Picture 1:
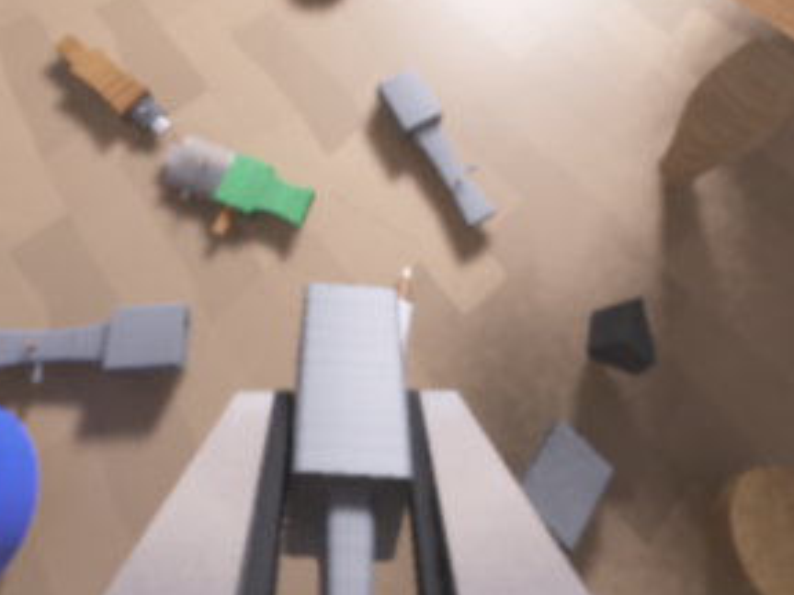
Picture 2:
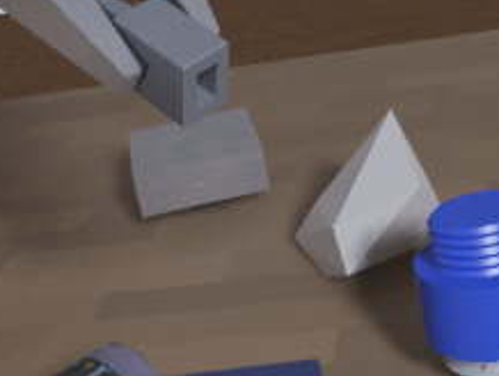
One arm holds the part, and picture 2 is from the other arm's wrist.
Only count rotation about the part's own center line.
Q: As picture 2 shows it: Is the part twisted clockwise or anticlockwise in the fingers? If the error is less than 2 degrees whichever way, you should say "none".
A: anticlockwise
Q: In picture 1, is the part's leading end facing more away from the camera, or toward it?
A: away
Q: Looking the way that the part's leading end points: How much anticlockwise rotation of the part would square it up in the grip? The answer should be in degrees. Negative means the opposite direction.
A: 6.0
